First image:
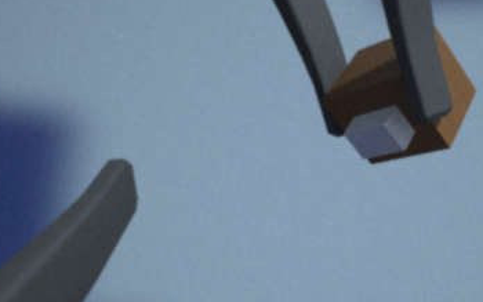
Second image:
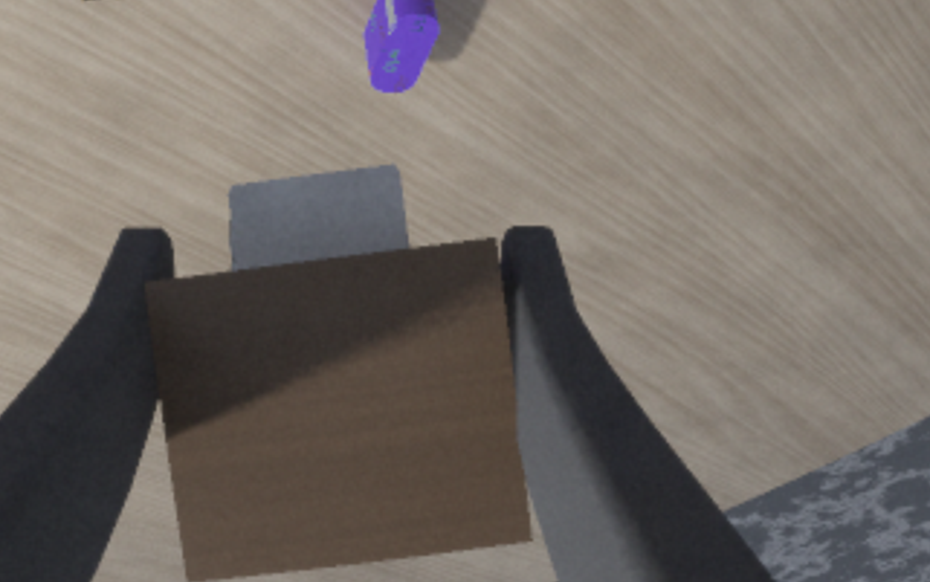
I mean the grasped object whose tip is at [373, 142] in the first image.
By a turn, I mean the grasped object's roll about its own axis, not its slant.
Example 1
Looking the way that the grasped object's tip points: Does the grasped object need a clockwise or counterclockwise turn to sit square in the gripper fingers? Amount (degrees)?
0°
